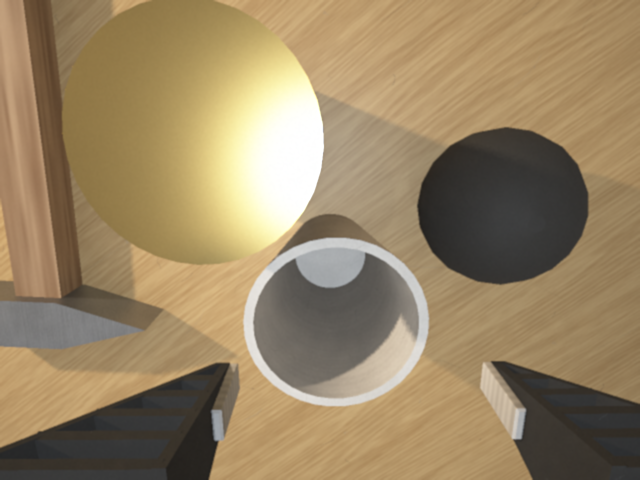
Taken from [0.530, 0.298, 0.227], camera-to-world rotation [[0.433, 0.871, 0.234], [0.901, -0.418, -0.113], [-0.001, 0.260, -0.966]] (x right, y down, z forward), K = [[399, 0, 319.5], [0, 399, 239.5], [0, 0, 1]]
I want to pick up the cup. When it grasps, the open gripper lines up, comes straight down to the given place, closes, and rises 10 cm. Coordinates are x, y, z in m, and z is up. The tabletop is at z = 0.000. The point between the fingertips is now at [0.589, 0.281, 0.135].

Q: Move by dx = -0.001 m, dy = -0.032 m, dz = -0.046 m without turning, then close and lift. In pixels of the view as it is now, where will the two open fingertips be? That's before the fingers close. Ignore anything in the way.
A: [187, 333] and [353, 332]

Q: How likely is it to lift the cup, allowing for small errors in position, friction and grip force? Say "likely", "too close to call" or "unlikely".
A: likely

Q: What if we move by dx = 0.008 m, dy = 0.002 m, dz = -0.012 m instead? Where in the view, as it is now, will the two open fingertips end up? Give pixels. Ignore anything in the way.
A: [266, 370] and [481, 369]

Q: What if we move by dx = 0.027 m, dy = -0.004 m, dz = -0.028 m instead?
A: [282, 392] and [464, 391]

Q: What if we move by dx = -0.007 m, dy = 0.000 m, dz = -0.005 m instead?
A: [231, 345] and [465, 344]
